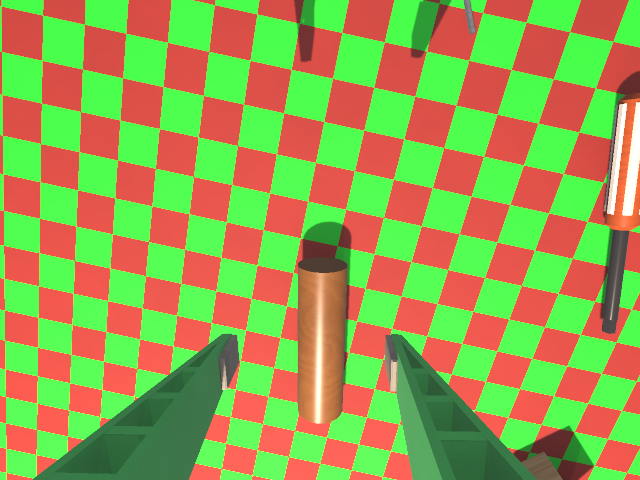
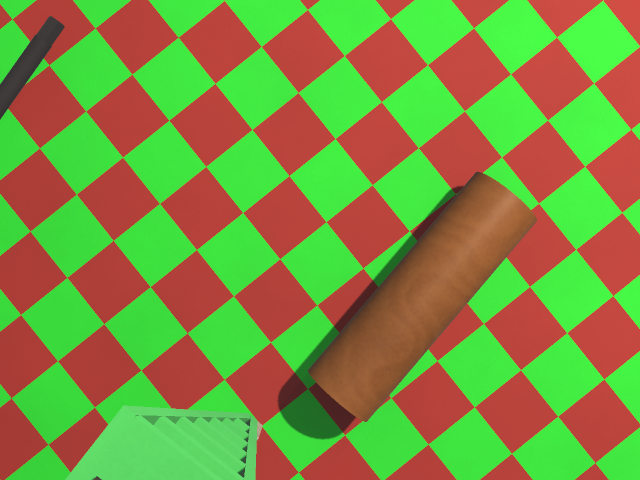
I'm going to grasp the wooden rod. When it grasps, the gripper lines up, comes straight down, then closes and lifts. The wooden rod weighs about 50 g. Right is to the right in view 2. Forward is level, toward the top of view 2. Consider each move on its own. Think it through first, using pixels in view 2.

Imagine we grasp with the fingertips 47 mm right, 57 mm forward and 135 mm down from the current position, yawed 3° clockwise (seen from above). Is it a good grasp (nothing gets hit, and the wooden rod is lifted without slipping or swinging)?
Open fingertips: (388, 233) and (473, 308)
Their height above the table: -4 mm
Way in: a finger hits the table at (379, 239).
Answer: No

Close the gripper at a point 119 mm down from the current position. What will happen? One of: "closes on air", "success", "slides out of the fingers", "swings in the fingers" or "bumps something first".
Open fingertips: (275, 372) and (368, 446)
Their height above the table: 13 mm
Way in: clear.
Between the pads: nothing. They close 3 mm to the side of it.
Answer: closes on air

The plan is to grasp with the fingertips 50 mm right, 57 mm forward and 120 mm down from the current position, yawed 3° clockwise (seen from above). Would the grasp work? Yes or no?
Open fingertips: (397, 231) and (486, 310)
Their height above the table: 12 mm
Way in: clear.
The fingers overlap it by 20 mm from their tips.
Width at the pads: 31 mm
Once gripped, the pads press on it head-on.
Weight: about 50 g
Center of mass: (421, 296), 13 mm horizontally from the middle of where it's gripped
The pads can hold that.
Answer: Yes

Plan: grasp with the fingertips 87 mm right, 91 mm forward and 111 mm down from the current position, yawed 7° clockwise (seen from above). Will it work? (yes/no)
Open fingertips: (494, 144) and (580, 230)
Their height above the table: 20 mm
Way in: clear.
Between the pads: nothing. They close 4 mm to the side of it.
Answer: no

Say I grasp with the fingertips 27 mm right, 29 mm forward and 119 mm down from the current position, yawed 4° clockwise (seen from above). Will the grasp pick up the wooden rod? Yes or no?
Open fingertips: (342, 299) and (430, 378)
Their height above the table: 12 mm
Way in: clear.
The fingers overlap it by 20 mm from their tips.
Width at the pads: 31 mm
Once gripped, the pads press on it head-on.
Weight: about 50 g
Center of mass: (421, 296), 23 mm horizontally from the middle of where it's gripped
The pads can hold that.
Answer: Yes

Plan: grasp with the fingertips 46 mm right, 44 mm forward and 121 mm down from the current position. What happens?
Open fingertips: (385, 266) and (477, 339)
Their height above the table: 10 mm
Way in: clear.
The fingers overlap it by 22 mm from their tips.
Width at the pads: 31 mm
Once gripped, the pads press on it head-on.
Weight: about 50 g
Center of mass: (421, 296), 1 mm horizontally from the middle of where it's gripped
The pads can hold that.
Answer: It's held firmly, and lifts cleanly.
